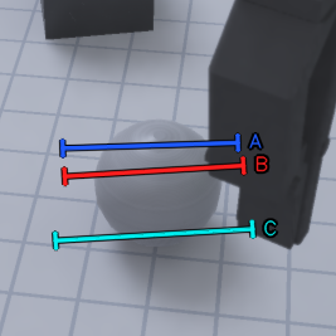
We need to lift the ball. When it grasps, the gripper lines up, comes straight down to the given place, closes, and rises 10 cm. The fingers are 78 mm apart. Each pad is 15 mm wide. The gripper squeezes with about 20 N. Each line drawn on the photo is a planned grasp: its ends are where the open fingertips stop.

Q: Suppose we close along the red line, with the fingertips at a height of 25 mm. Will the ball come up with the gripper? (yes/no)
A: yes
